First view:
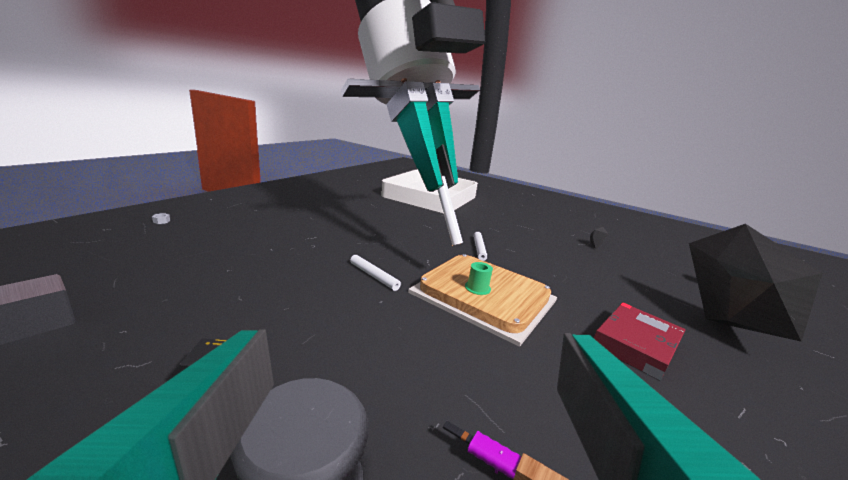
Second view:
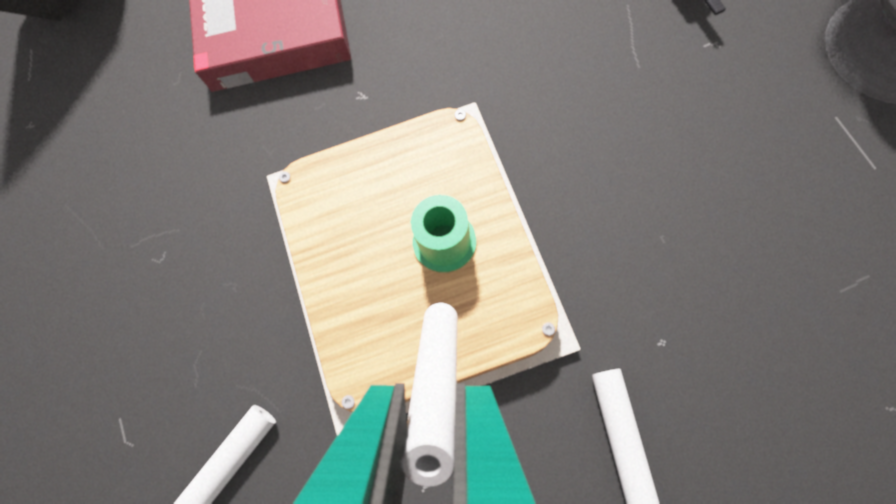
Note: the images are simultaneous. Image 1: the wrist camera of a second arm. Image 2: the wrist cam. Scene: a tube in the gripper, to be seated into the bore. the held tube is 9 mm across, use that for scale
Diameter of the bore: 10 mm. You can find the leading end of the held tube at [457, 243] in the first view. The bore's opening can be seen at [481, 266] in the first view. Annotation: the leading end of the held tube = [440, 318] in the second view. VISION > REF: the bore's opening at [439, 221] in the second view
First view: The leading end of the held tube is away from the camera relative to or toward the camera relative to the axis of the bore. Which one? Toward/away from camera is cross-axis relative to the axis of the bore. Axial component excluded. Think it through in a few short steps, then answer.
The first view: lower end at [457, 243], bore at [481, 266]
The second view: lower end at [440, 318], bore at [439, 221]
Let g be the gap along the axis, d the offset away from the first view's camera, and s the offset to the right in the first view
s ≈ -22.8 mm
In the first view it looks 15.0 mm out along the axis: 0.9 g + 0.43 d + 0.02 s = 15.0
In the second view it looks -6.2 mm across the axis (right is positive): -0.86 d - 0.51 s = -6.2
Solving: g = 7.3 mm, d = 20.7 mm
Answer: Away

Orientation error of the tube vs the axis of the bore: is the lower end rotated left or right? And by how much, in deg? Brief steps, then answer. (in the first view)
Lower end at [457, 243]
30 mm back along its center line: [448, 210]
If it were straight, that would be at [462, 210]
The difference has a component of 15.3 px left
At about 1.2 px/mm, that's 15.3 / 1.2 = 12.8 mm
Its upper end leans asin(12.8 / 30) = 25° that way, so its lower end points right
Answer: Right, 25°

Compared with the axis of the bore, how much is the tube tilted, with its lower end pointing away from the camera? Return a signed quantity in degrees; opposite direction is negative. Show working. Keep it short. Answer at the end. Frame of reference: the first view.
If it were straight, the tube would be seen about 67° from end-on
It's seen about 92° from end-on
Its upper end leans 92 - 67 = 25° away from the camera, so its lower end points toward the camera
Answer: -25

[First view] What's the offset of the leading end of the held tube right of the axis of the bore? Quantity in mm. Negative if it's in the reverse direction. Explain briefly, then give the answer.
Lower end at [457, 243], bore at [481, 266]
Gap along the axis ≈ 7.2 mm
Pushed straight in, it lands at [456, 251]
Its miss has a component of 27.9 px left
Scale that way ≈ 1.22 px/mm
Offset = 27.9 / 1.22 = 22.9 mm
Answer: -22.9
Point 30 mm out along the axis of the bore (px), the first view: [488, 232]
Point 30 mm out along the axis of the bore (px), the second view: [428, 179]
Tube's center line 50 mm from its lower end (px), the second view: [430, 433]
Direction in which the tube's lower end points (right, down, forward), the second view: [0.03, -0.30, 0.95]
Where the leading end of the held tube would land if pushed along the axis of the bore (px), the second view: [443, 323]

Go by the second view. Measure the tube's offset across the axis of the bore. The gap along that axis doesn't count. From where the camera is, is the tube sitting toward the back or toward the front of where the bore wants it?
front

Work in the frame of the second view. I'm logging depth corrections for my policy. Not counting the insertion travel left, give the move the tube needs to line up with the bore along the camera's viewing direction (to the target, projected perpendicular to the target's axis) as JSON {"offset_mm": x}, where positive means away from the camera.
{"offset_mm": 29.6}
